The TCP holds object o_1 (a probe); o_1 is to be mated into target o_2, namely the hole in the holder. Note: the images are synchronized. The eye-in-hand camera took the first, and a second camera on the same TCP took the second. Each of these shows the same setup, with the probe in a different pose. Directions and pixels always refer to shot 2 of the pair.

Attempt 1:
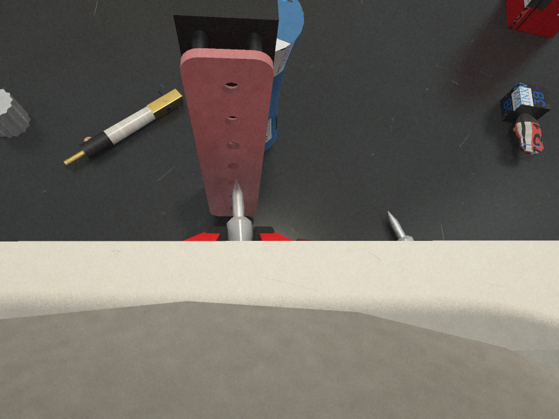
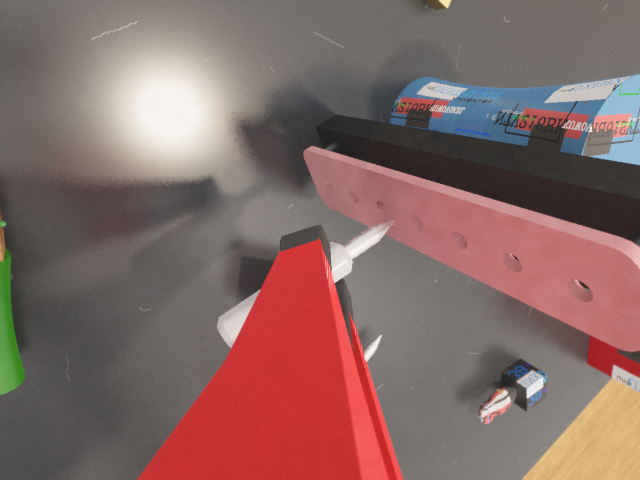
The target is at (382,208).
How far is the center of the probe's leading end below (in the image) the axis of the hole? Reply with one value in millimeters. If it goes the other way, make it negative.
5.4
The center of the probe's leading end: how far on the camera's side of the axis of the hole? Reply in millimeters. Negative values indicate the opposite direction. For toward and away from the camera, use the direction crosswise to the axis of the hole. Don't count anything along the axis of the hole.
6.1
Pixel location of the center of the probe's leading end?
(394,220)

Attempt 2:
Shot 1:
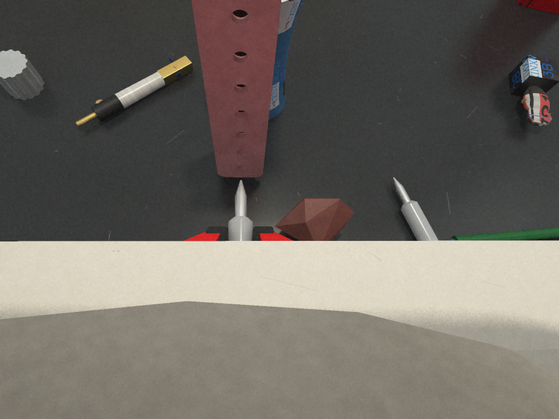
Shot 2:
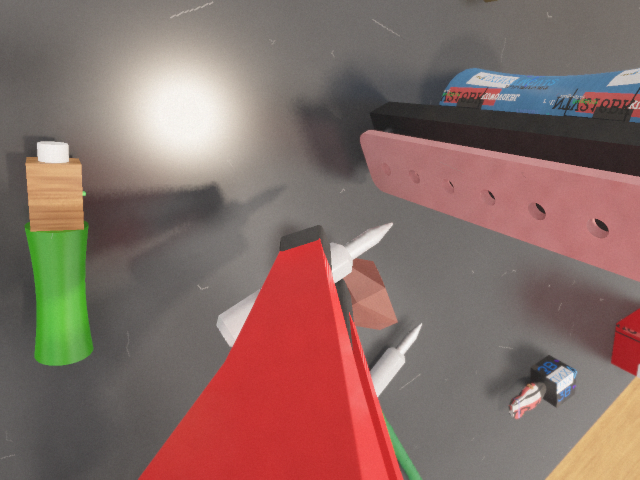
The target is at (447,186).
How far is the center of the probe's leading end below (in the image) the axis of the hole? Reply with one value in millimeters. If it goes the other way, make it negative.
0.0
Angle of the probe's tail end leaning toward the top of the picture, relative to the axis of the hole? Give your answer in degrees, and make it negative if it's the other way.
0
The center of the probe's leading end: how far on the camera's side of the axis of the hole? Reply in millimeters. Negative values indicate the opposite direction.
0.0
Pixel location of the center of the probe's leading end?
(392,223)
